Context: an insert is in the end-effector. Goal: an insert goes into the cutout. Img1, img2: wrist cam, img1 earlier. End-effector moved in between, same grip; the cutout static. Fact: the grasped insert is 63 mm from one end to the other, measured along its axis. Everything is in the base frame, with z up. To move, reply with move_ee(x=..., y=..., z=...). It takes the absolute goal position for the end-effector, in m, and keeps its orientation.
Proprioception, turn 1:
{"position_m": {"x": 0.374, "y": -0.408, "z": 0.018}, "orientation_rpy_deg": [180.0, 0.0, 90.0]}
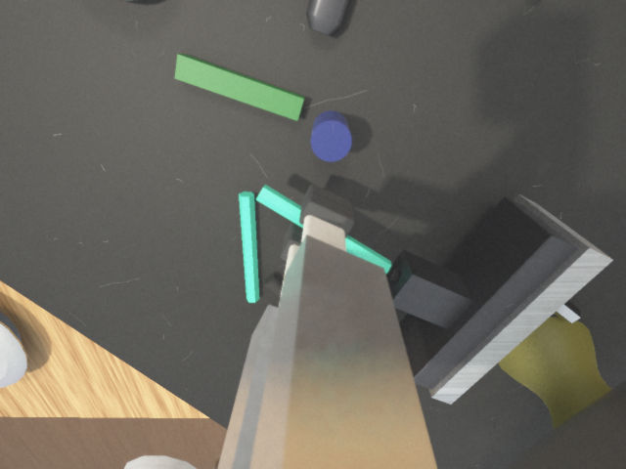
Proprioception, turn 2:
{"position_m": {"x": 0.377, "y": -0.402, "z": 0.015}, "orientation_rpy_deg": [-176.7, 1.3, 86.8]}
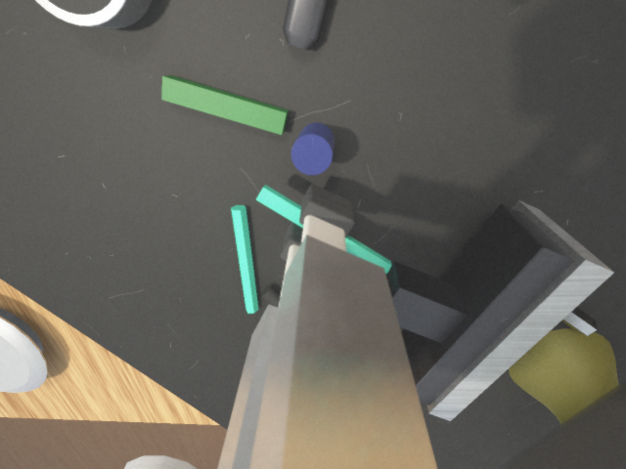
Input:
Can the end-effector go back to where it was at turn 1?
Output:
move_ee(x=0.374, y=-0.408, z=0.018)

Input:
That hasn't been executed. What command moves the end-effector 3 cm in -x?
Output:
move_ee(x=0.347, y=-0.402, z=0.015)
